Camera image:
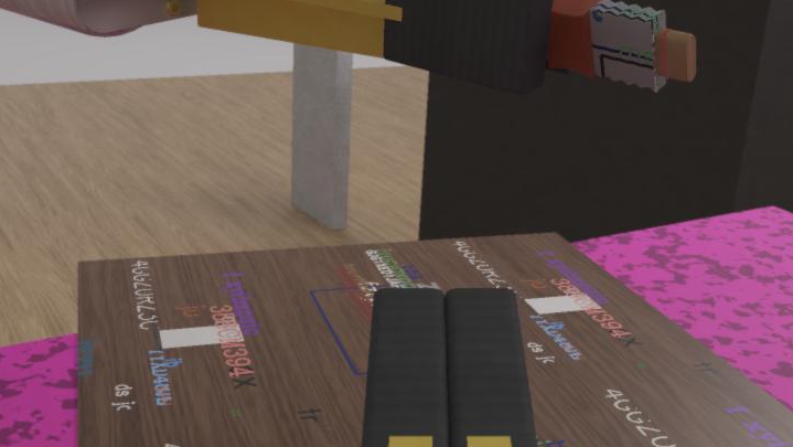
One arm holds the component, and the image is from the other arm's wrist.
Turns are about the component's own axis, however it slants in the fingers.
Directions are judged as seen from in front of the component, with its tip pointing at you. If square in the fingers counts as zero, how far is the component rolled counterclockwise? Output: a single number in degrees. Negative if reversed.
20
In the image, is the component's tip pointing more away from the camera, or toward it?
Toward
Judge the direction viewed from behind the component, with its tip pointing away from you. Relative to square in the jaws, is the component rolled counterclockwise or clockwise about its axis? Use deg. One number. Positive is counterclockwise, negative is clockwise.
-20
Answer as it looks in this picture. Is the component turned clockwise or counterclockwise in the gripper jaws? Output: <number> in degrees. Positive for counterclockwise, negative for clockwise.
20
